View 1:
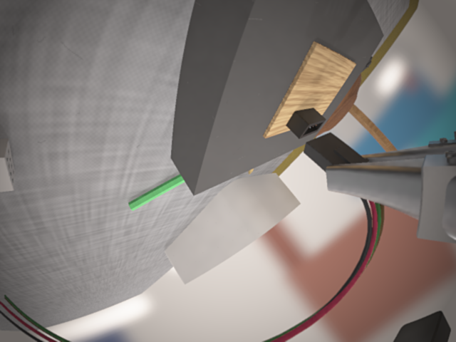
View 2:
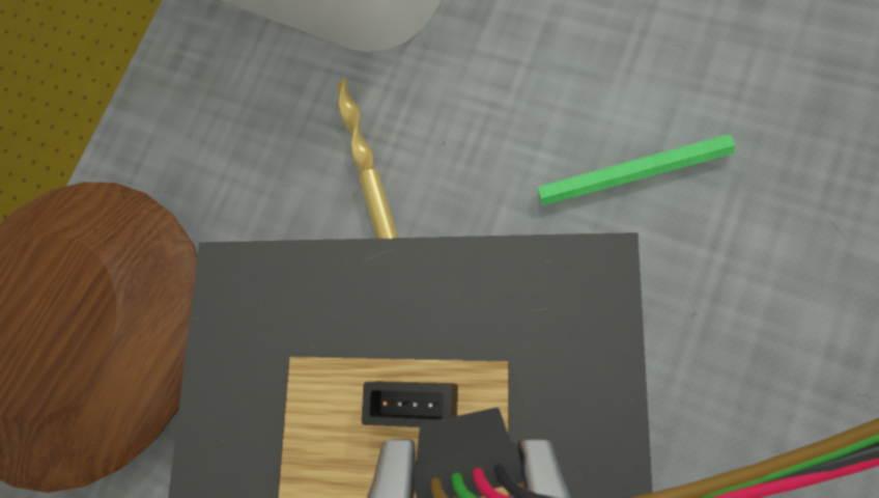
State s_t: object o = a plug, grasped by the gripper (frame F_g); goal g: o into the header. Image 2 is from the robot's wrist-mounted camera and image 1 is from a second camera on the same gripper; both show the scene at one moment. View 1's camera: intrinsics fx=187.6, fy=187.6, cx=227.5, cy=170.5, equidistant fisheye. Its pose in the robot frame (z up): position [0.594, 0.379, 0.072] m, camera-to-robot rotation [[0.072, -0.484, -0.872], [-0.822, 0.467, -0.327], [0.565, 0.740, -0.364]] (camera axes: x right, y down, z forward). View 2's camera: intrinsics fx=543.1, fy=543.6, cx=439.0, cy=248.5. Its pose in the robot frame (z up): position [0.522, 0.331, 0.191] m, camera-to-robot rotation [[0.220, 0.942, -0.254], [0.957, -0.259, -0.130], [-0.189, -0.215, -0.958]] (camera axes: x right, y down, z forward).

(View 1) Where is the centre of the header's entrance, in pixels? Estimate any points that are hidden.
x=313, y=128

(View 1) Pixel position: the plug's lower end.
x=317, y=141

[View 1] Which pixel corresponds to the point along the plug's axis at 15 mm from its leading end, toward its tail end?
x=339, y=159

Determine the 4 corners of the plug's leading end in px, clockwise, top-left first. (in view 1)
x=305, y=141, x=330, y=131, x=327, y=141, x=302, y=152

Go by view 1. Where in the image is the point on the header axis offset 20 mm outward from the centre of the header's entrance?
x=337, y=153

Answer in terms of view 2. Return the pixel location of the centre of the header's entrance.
x=405, y=404

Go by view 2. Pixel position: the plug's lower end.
x=462, y=428

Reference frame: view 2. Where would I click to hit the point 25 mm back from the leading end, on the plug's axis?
x=467, y=474

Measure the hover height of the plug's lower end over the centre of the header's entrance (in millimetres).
10 mm

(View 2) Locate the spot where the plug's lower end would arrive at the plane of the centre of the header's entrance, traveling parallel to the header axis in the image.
x=467, y=424

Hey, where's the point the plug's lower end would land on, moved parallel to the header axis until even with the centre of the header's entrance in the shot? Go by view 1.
x=303, y=127

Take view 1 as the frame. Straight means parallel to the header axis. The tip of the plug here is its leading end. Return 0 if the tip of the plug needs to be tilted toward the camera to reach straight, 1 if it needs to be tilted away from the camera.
0

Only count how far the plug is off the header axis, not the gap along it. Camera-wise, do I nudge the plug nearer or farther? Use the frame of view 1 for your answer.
farther

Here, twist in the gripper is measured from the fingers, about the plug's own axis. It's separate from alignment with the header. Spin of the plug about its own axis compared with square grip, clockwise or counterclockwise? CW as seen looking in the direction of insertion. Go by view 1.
counterclockwise

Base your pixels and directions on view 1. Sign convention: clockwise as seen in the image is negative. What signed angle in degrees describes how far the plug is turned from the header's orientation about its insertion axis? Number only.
12.4

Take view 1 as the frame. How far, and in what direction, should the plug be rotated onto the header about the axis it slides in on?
12.4 degrees clockwise

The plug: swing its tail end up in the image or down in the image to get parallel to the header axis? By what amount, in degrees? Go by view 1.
down, 7.8 degrees

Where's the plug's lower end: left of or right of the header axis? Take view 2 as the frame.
right
